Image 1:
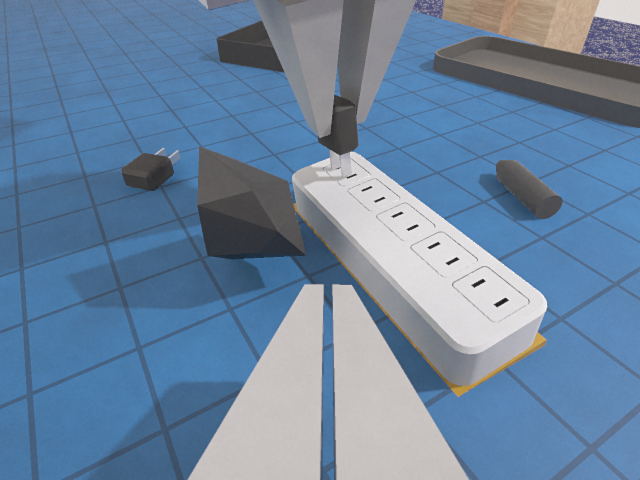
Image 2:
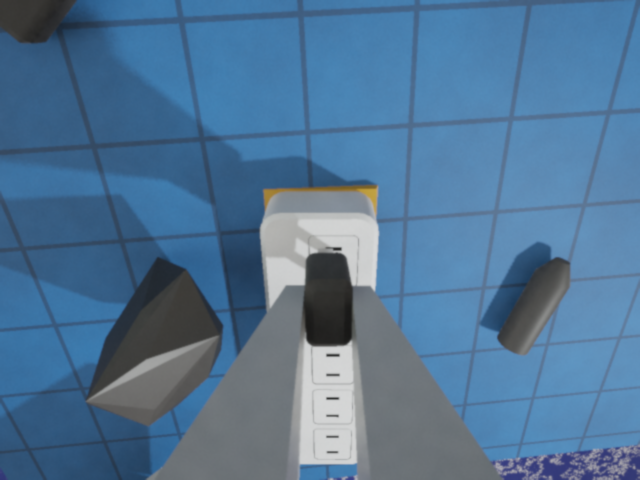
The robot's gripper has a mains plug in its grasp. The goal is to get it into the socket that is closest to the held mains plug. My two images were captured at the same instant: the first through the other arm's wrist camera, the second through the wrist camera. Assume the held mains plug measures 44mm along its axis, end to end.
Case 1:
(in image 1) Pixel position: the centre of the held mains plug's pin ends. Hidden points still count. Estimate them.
[341, 171]
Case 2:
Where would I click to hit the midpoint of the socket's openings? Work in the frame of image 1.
[346, 171]
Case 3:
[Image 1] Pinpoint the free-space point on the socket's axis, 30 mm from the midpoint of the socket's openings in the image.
[342, 126]
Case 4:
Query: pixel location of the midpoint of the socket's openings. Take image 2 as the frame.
[333, 262]
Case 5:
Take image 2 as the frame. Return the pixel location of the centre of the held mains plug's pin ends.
[325, 263]
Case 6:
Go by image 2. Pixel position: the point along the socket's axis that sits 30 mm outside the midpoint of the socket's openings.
[334, 305]
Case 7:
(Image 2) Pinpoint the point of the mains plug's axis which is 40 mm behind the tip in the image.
[328, 312]
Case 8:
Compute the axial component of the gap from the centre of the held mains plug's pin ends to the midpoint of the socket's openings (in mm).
1.1 mm
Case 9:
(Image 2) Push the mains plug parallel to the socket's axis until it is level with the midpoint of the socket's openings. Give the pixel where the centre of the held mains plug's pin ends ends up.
[325, 262]
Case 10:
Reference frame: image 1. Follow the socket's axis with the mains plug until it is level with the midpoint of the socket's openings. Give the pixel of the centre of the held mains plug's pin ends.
[341, 173]
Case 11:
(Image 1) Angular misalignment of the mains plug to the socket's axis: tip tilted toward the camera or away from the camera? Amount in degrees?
toward, 7 degrees
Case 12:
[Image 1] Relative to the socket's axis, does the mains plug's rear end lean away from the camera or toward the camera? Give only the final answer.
away
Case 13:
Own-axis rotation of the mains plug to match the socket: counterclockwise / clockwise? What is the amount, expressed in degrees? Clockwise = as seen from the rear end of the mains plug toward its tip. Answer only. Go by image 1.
0 degrees
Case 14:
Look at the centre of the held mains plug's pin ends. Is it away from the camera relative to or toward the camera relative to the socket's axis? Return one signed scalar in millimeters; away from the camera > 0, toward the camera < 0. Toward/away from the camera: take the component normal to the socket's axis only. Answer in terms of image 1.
-1.8
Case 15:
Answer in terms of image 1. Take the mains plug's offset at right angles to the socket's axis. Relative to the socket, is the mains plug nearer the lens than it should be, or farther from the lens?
Nearer
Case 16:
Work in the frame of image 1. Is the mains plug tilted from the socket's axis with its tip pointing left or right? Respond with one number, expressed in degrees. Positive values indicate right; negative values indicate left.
2
